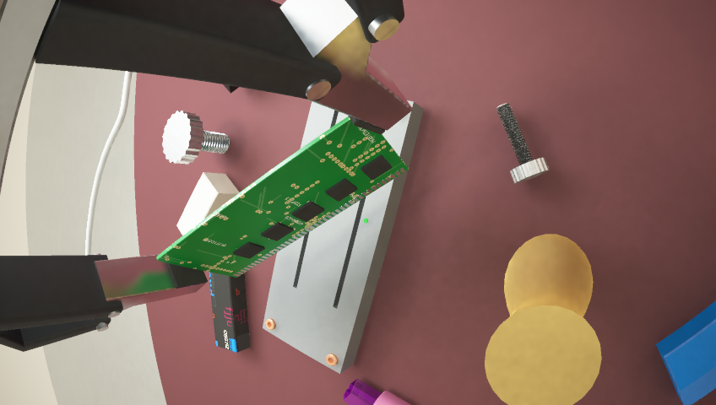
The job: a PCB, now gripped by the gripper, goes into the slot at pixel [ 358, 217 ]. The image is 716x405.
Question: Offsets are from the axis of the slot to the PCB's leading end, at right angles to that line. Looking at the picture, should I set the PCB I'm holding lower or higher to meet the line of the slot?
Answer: higher
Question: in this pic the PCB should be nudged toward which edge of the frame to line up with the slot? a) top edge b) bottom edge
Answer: a
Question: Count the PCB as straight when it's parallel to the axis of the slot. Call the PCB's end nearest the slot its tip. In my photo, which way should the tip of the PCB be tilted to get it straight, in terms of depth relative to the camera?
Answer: Toward the camera
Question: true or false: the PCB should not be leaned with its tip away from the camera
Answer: true
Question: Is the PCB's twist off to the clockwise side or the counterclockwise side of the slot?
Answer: clockwise
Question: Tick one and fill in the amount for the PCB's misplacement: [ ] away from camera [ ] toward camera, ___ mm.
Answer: Away from camera, 8.1 mm
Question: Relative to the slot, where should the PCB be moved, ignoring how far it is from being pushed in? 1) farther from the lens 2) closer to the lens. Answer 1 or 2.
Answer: 2
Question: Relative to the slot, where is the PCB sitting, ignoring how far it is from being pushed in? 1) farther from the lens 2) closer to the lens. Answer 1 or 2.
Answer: 1
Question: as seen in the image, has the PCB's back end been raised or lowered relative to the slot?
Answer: it's been raised.
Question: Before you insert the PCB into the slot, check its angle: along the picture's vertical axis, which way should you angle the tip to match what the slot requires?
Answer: Up
